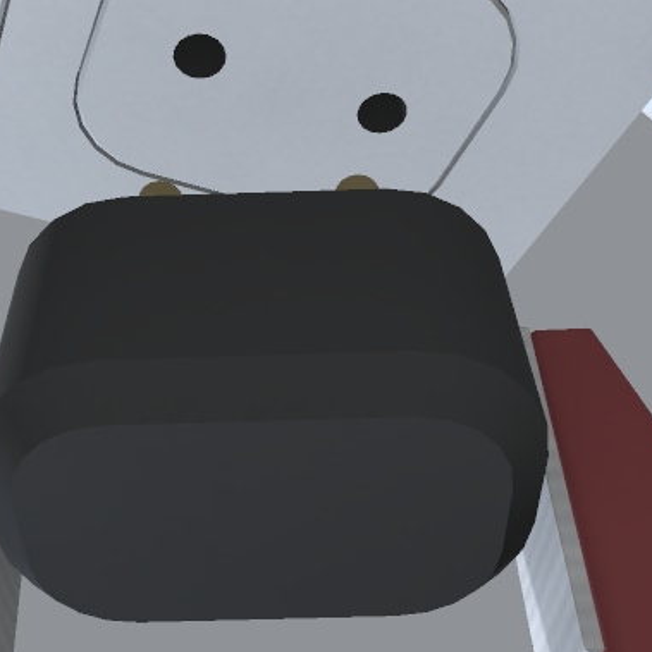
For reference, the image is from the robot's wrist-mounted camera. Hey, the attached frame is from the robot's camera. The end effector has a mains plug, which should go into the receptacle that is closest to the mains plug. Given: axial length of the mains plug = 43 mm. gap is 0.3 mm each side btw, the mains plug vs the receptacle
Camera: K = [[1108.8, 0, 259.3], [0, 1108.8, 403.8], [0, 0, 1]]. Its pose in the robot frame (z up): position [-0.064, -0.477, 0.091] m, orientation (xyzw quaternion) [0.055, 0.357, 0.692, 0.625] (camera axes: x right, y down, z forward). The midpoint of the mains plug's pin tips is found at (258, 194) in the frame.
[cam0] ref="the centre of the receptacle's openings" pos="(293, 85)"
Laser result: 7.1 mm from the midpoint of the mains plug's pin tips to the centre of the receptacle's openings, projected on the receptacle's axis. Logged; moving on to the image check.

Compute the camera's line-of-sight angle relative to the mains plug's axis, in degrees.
32

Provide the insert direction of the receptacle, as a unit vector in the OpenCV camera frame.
[-0.03, -0.80, 0.60]

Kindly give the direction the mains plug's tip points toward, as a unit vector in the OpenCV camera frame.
[-0.01, -0.67, 0.74]

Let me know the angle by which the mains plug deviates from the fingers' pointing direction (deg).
11

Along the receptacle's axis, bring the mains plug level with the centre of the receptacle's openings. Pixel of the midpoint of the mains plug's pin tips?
(256, 146)

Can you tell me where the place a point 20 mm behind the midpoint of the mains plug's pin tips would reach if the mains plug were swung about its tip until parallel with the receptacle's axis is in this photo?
(266, 354)

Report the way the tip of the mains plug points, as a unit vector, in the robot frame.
[0.94, 0.28, 0.17]

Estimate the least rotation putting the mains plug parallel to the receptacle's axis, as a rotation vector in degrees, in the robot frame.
[-2, 10, -6]

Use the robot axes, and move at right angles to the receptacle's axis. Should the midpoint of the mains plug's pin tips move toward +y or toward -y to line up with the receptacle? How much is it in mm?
0.6 mm +y

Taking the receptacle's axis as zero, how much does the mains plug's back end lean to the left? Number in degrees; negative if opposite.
1

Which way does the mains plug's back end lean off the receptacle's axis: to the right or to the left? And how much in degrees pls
1° left

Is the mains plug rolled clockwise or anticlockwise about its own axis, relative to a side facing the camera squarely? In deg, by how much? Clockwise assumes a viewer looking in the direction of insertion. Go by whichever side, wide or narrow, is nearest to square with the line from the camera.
1° anticlockwise

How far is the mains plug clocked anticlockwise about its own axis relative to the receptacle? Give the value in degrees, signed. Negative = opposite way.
23

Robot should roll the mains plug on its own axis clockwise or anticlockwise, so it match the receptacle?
clockwise

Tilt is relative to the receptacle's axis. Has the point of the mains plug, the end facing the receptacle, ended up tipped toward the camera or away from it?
Away from it

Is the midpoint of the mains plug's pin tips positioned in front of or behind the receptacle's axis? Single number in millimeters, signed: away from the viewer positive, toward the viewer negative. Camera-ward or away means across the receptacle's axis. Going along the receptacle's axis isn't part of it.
7.1

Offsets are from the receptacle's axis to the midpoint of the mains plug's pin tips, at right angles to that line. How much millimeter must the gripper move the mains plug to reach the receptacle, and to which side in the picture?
4.0 mm to the right

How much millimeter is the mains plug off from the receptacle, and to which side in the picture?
4.0 mm to the left
